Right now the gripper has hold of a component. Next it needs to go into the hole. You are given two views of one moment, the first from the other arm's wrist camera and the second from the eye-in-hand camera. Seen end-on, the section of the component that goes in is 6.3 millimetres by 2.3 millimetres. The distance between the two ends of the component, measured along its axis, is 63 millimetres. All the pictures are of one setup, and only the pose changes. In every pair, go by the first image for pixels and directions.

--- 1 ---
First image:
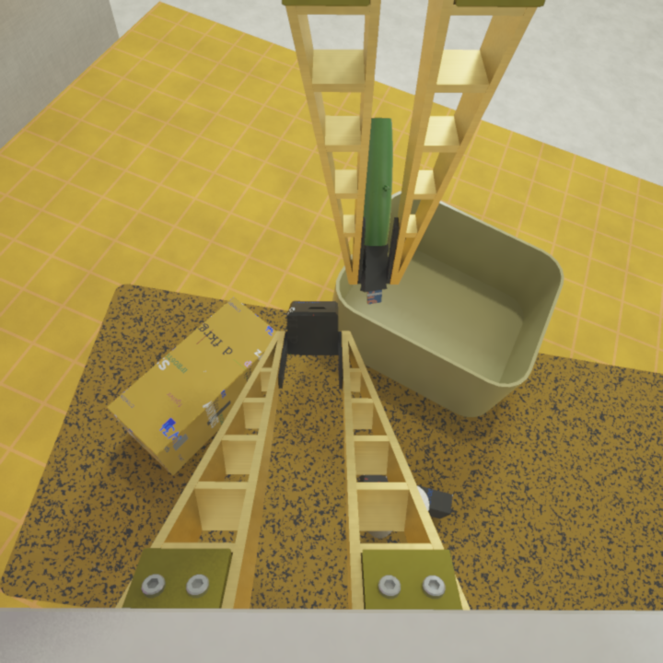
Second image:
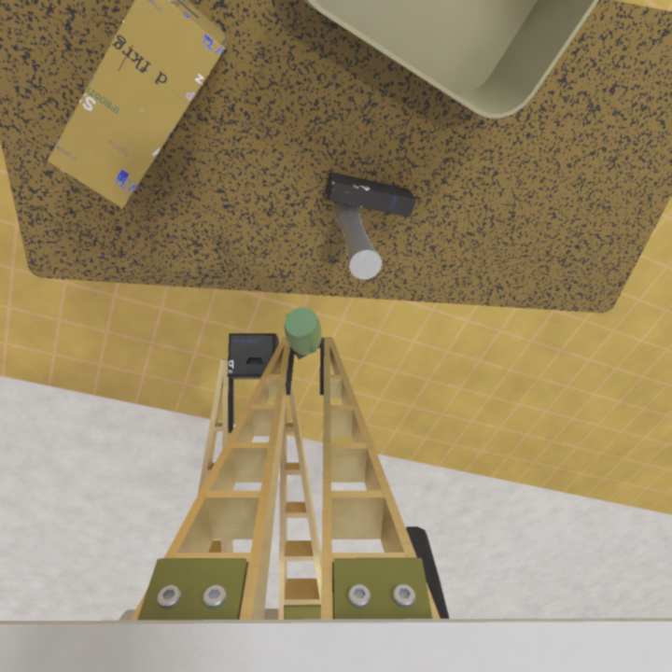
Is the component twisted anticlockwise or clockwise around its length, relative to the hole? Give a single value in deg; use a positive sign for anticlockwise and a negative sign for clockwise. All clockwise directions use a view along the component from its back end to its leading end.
+31
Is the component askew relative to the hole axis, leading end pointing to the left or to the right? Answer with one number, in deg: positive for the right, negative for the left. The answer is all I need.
0
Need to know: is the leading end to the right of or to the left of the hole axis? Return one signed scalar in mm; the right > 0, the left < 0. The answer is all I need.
+20.5
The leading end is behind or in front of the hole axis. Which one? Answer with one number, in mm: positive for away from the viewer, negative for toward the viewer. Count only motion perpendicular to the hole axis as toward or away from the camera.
+4.3
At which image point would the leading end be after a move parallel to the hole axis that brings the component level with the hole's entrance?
(373, 305)

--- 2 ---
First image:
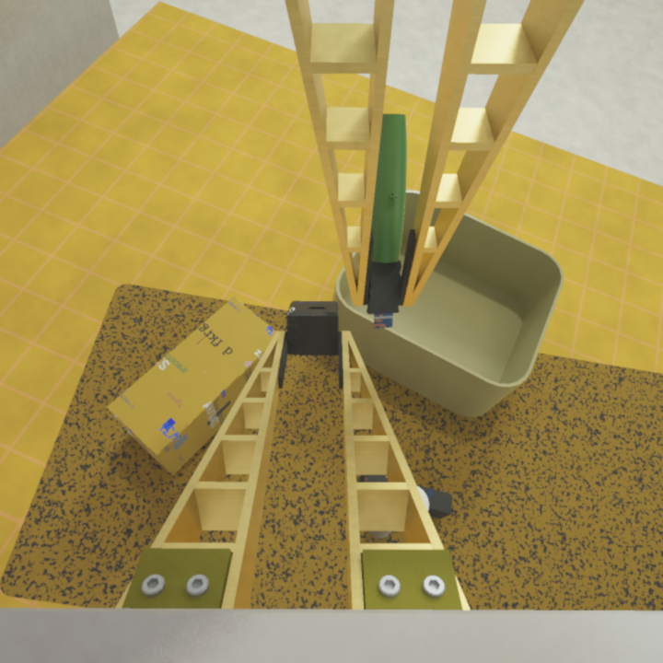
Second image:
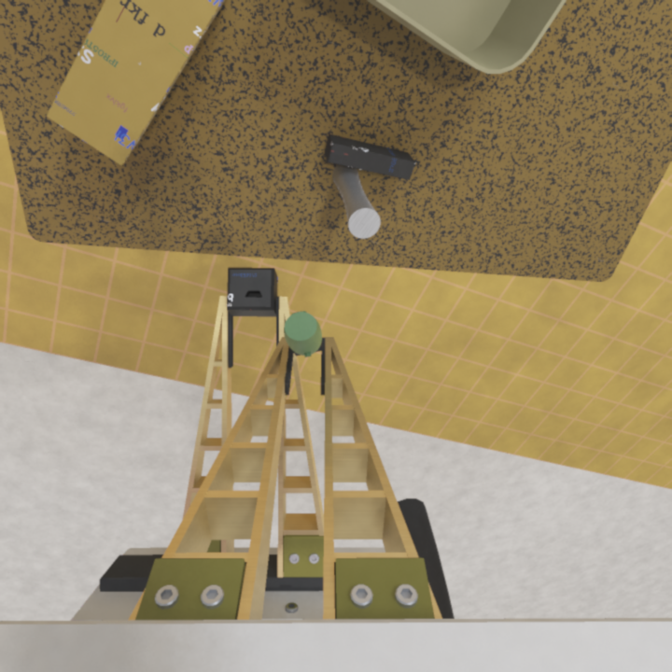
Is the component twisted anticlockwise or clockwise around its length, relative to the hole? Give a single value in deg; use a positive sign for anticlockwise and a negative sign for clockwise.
+12
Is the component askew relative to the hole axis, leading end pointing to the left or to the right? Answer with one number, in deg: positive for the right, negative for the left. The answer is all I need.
0
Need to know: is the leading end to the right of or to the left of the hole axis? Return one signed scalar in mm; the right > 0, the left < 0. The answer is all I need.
+22.3
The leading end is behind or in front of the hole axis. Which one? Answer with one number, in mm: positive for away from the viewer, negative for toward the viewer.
-21.3
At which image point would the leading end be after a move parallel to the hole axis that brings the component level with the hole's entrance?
(382, 327)

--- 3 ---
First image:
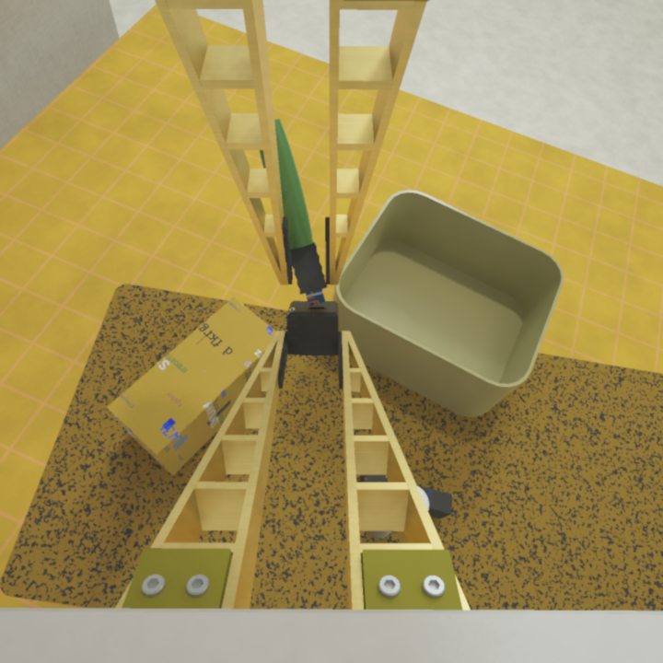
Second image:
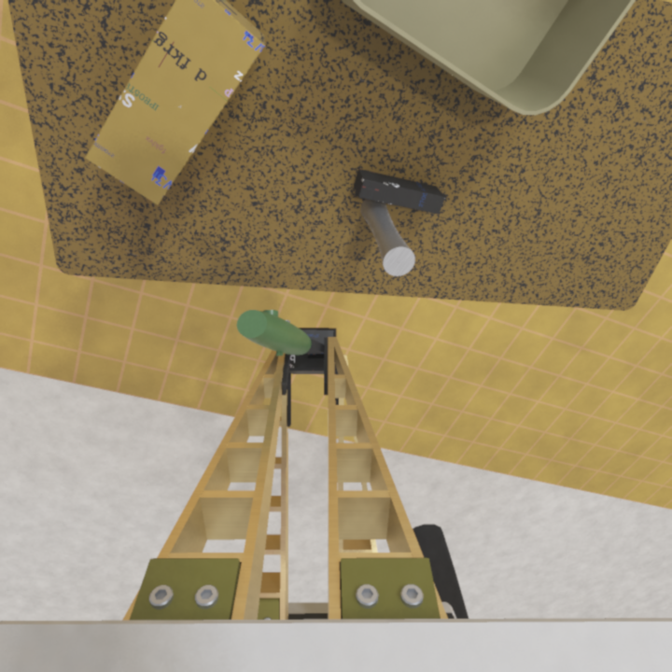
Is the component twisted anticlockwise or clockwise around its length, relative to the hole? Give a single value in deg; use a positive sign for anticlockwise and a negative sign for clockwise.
0
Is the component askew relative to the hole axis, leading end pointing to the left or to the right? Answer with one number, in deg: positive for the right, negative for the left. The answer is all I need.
+15
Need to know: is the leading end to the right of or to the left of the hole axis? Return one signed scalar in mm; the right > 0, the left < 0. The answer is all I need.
0.0
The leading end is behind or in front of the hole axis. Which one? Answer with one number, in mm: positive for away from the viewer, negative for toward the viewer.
+1.3
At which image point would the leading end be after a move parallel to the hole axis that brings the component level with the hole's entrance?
(317, 307)

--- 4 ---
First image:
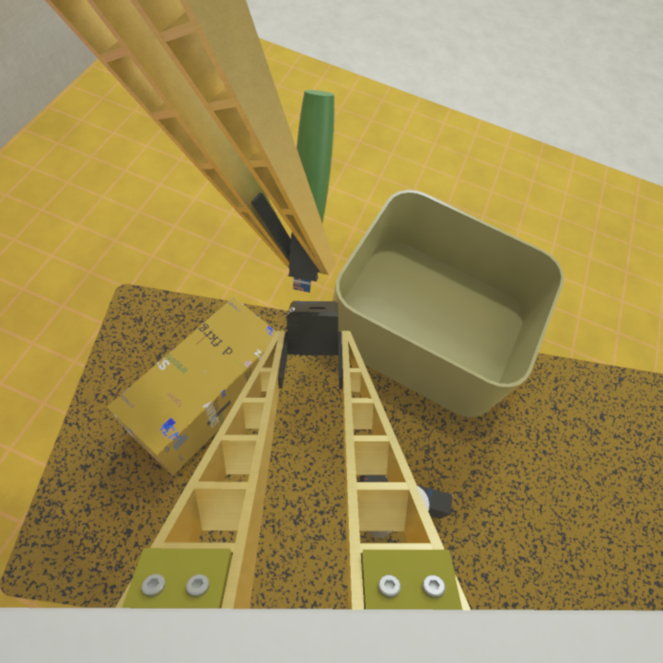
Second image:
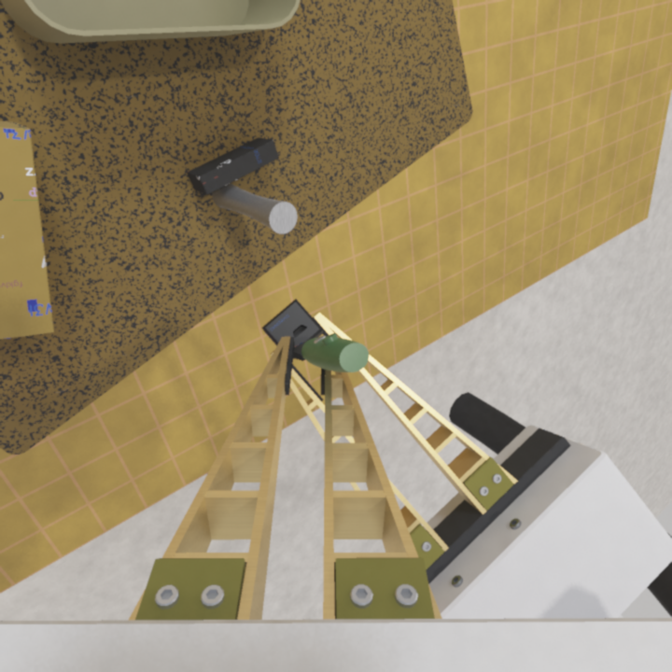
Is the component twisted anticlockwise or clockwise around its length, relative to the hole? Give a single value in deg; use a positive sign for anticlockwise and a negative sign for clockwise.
-11
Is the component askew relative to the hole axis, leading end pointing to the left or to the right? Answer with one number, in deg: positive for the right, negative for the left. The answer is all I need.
-5
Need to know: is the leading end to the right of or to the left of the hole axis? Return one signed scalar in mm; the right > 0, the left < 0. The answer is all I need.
-5.3
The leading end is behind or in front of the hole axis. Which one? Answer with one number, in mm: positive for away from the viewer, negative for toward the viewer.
-5.4
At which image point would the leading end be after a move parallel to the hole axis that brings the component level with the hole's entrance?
(302, 312)

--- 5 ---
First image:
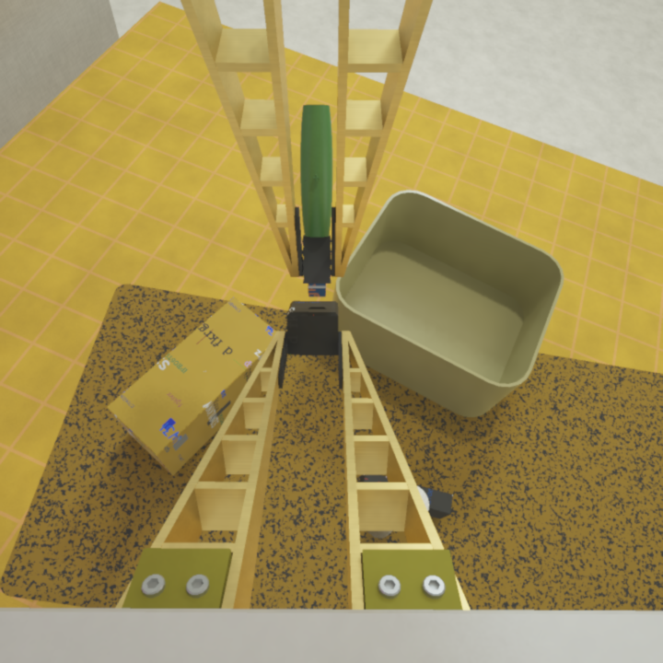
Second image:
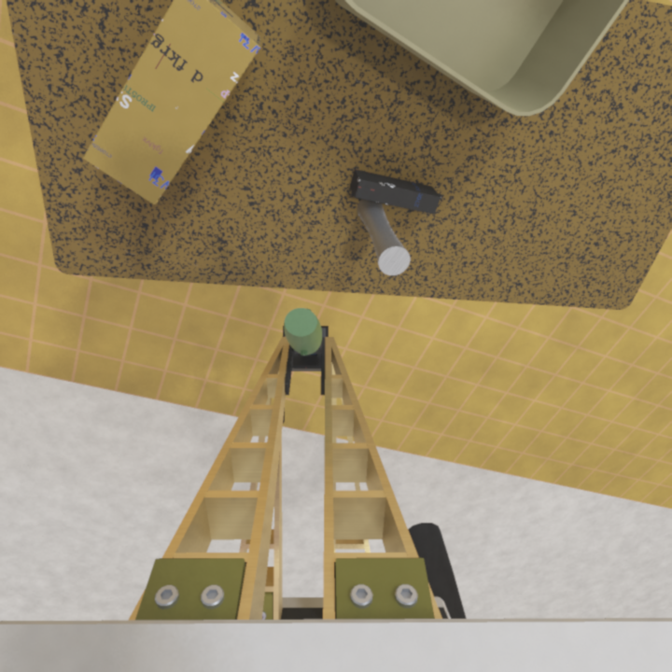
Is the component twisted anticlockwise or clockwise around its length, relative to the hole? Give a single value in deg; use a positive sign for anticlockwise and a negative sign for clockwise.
0
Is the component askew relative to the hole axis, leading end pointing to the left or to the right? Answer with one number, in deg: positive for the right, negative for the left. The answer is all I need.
0
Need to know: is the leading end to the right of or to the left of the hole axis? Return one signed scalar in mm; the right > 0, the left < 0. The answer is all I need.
0.0
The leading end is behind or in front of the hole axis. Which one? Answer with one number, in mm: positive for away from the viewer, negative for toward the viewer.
0.0
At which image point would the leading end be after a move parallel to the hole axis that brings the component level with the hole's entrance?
(317, 308)
